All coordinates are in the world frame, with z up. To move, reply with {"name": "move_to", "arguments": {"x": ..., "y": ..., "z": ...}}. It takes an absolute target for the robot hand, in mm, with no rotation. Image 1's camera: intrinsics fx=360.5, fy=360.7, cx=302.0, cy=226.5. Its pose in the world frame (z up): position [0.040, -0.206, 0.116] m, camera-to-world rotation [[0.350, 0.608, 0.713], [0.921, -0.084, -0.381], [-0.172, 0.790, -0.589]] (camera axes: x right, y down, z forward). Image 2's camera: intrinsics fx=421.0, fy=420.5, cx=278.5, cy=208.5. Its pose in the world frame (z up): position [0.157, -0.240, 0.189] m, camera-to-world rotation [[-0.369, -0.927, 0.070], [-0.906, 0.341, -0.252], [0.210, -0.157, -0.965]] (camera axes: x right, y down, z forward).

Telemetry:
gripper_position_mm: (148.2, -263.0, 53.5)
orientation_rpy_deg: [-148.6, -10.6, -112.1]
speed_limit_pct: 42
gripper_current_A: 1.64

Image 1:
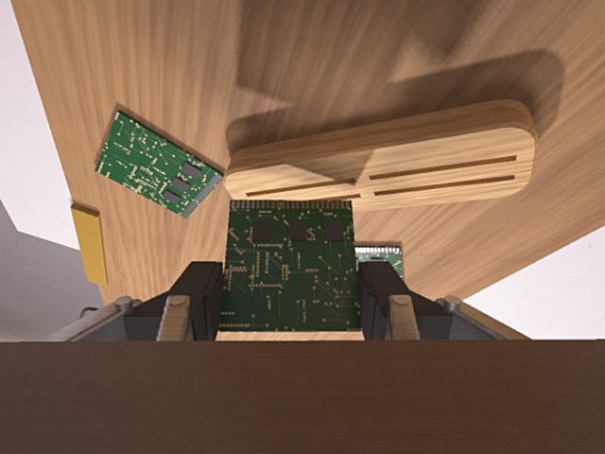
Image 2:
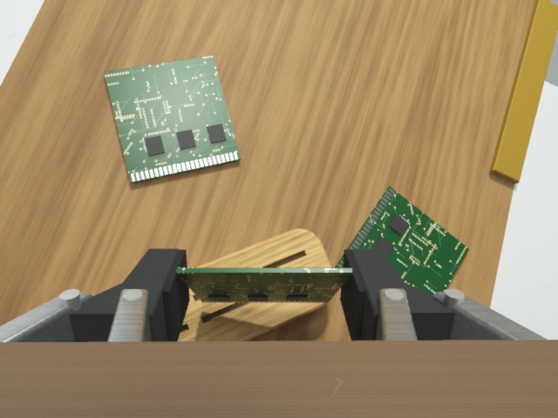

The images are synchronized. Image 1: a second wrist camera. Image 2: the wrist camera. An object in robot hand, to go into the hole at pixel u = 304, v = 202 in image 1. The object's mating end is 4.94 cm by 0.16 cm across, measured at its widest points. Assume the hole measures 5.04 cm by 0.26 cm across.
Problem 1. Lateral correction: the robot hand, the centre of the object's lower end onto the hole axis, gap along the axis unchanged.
{"name": "move_to", "arguments": {"x": 159.2, "y": -262.7, "z": 53.5}}
